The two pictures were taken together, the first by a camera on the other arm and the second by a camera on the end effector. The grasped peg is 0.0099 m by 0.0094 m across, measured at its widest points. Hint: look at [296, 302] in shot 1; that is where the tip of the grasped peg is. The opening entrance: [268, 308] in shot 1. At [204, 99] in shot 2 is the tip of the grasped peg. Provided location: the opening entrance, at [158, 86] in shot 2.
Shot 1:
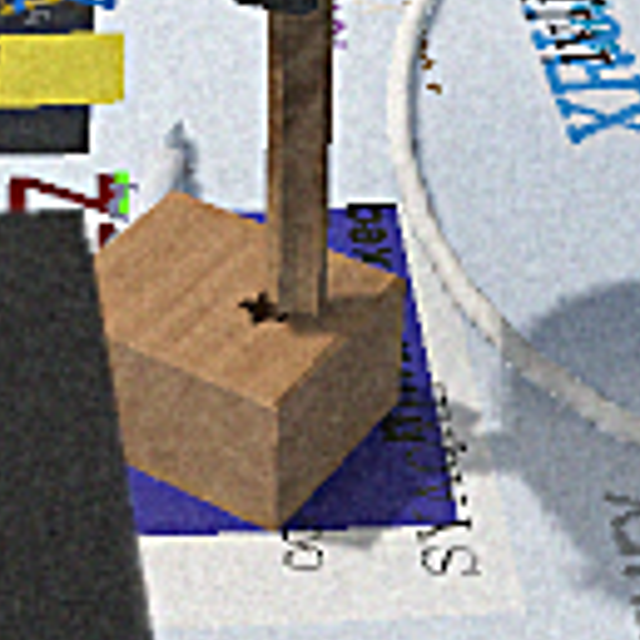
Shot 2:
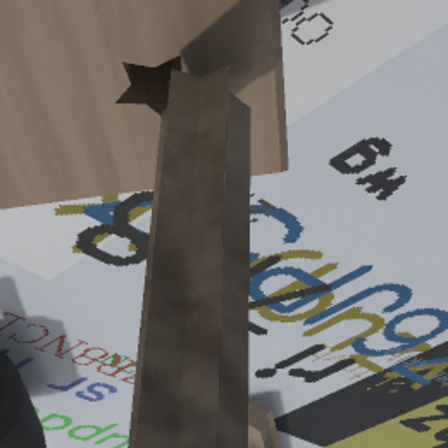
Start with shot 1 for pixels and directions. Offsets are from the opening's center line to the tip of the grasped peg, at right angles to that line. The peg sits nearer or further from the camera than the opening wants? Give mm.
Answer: Nearer, 2 mm.

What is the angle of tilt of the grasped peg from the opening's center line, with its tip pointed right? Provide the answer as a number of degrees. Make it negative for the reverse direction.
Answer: 0

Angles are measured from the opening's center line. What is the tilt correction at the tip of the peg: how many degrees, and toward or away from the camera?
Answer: 12° away from the camera

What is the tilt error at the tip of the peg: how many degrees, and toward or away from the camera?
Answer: 12° toward the camera
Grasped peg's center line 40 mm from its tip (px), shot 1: [301, 61]
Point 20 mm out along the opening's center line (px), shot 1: [269, 205]
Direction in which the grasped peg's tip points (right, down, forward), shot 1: [0.01, 0.93, 0.36]
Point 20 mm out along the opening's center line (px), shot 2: [171, 234]
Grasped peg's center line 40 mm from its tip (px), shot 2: [187, 402]
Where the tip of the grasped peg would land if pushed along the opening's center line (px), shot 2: [202, 78]
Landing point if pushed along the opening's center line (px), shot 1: [295, 317]

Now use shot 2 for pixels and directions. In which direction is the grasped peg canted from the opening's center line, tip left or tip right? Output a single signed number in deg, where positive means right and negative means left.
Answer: 7
